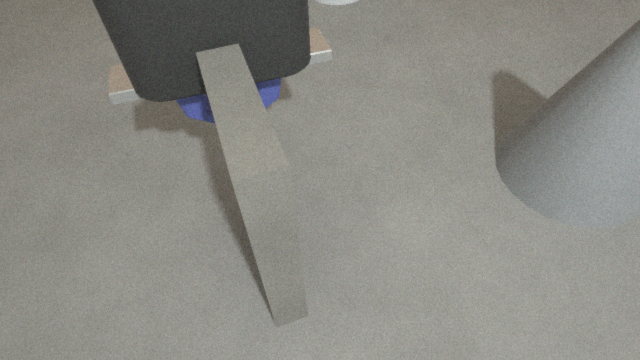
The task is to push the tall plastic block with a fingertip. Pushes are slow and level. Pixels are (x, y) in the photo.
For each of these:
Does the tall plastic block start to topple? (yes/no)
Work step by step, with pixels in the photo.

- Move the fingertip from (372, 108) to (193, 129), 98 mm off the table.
Center of mass: (259, 202)
The push is 98 mm up, and the edge of the base is 9 mm past the center of mass.
Tipping takes table friction over about 0.1, and most tables have more.
Answer: yes
